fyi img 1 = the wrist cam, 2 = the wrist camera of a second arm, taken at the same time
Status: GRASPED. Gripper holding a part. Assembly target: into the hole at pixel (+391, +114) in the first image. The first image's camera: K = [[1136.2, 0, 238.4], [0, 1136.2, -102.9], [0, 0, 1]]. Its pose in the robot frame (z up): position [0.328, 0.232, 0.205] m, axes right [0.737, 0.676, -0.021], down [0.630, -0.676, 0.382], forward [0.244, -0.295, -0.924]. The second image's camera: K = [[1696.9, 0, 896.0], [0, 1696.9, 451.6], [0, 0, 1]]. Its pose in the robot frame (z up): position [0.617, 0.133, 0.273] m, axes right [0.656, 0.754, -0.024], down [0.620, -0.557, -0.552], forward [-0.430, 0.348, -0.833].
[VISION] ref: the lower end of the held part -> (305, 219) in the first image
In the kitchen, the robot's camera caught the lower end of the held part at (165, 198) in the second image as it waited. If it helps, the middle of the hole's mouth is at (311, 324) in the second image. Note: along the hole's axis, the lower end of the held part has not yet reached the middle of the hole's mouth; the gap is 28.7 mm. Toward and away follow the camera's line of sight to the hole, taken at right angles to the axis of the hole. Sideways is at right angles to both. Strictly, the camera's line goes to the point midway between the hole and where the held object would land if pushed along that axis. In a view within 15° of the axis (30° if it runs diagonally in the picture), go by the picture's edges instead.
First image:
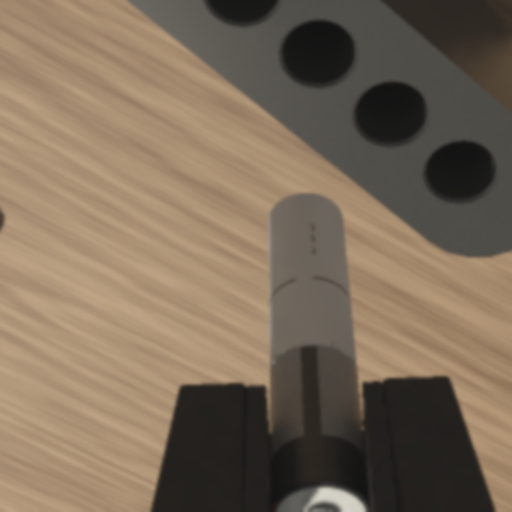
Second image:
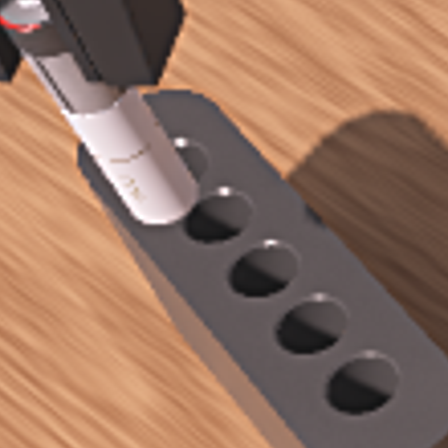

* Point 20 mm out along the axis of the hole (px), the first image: (405, 190)
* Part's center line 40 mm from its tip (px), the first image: (319, 482)
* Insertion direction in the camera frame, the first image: [0.02, -0.38, 0.92]
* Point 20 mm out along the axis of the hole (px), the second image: (272, 247)
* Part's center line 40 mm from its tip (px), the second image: (46, 19)
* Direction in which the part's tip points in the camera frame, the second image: [0.03, 0.48, 0.88]
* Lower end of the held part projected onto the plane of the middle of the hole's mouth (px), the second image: (229, 311)
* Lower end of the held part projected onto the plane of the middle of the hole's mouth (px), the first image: (299, 106)
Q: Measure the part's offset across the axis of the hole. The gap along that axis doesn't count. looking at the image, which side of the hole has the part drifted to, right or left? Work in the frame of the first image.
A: left
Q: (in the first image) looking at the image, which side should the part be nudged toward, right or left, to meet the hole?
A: right
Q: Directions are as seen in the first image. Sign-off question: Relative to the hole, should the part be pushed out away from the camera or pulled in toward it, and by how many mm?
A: Out away from the camera, 3.4 mm
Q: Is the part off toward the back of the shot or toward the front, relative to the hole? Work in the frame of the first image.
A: Toward the front
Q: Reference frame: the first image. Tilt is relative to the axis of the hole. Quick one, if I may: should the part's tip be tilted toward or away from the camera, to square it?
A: Away
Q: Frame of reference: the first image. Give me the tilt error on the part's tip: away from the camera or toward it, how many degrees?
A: Toward the camera, 4.8°
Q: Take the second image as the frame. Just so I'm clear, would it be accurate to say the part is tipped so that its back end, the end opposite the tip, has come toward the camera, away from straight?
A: Yes
